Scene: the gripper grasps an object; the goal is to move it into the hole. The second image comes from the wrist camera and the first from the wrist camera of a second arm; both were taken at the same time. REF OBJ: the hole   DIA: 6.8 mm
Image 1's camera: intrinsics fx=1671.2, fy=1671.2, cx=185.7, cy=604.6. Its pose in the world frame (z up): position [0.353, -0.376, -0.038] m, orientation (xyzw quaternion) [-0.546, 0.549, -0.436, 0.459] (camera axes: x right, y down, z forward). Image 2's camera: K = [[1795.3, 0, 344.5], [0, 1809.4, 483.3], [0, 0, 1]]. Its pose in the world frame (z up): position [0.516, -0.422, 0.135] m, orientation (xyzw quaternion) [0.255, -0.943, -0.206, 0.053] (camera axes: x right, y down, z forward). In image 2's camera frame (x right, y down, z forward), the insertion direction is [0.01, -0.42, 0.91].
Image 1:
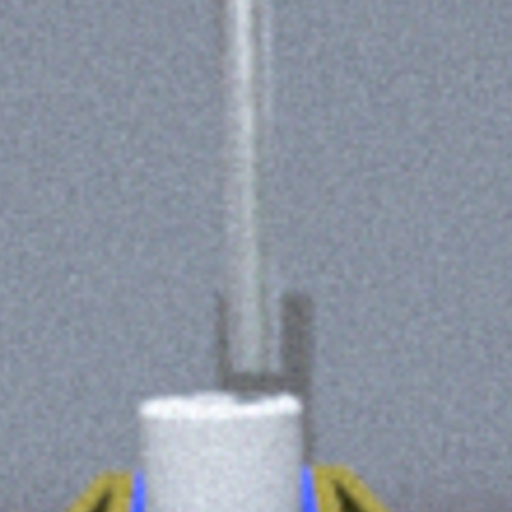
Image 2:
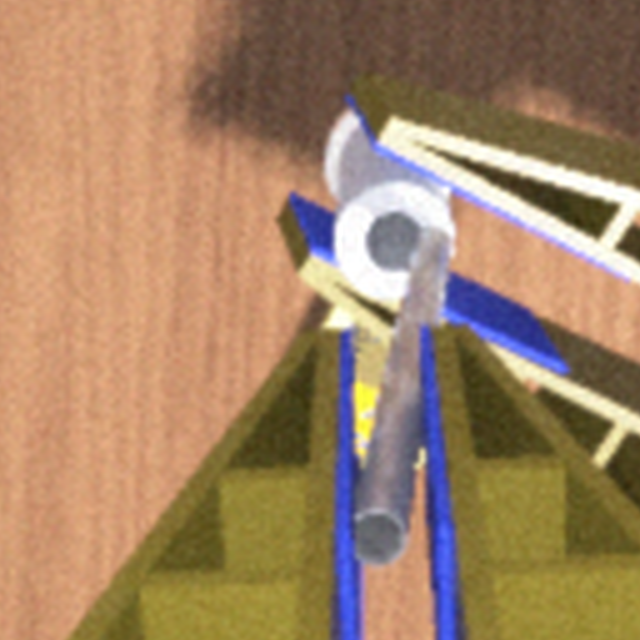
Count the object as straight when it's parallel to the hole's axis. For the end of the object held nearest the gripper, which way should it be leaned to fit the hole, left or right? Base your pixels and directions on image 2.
right

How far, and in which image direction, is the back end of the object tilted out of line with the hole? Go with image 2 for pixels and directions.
5° to the left

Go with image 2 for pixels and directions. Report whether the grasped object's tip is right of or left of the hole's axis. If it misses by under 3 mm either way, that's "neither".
Right

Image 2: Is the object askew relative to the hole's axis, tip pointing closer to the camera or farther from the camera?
Farther

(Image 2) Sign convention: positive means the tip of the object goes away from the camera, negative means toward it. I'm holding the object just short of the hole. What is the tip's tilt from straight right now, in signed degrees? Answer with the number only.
3
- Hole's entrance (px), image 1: x=220, y=403
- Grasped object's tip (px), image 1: x=254, y=373
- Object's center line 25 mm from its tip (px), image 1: x=244, y=35
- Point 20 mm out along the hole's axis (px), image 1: x=212, y=139
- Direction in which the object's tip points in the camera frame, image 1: [0.03, 0.99, 0.10]
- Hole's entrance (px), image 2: x=394, y=243
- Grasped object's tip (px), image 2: x=432, y=243
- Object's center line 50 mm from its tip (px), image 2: x=402, y=402
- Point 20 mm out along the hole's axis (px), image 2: x=397, y=305
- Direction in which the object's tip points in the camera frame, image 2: [0.09, -0.37, 0.92]
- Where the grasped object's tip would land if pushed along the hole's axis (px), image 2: x=432, y=236
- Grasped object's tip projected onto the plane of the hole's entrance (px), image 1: x=255, y=405

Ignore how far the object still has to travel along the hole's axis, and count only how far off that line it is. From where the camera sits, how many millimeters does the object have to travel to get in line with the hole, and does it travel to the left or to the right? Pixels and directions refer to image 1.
2.7 mm, to the left
